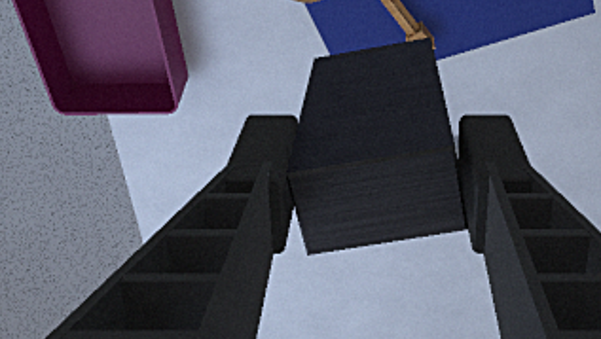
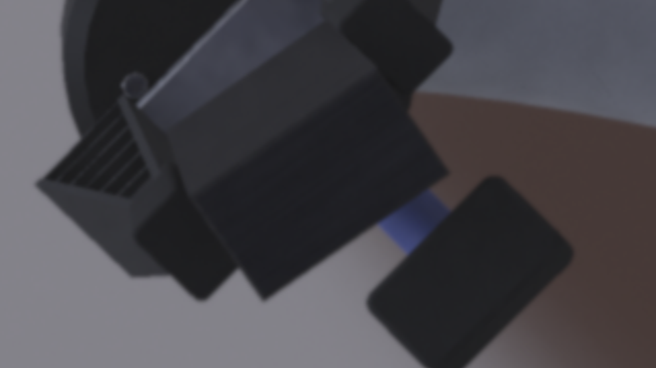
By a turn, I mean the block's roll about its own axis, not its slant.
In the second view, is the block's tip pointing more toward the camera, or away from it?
Toward
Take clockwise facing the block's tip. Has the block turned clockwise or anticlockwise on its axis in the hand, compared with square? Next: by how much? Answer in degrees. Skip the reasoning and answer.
Clockwise, 11°
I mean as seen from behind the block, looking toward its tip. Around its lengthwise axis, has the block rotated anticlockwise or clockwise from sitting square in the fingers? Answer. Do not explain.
Anticlockwise
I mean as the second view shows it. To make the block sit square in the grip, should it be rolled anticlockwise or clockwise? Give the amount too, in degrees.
Anticlockwise, 11°
